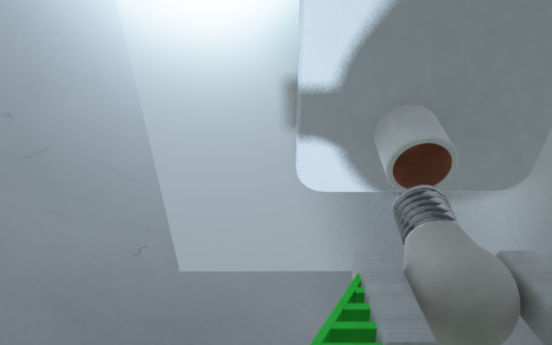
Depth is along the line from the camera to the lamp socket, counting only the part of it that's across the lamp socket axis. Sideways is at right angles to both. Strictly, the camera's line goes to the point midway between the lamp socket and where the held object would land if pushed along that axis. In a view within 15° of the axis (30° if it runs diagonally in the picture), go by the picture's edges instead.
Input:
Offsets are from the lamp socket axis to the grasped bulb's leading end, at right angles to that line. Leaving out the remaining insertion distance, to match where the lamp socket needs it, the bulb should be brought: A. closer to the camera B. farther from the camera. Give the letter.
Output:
A

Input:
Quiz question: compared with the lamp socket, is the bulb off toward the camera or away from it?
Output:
Away from it

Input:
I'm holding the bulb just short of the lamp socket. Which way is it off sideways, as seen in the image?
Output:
Left.

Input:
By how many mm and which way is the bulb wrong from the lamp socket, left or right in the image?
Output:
4.6 mm left
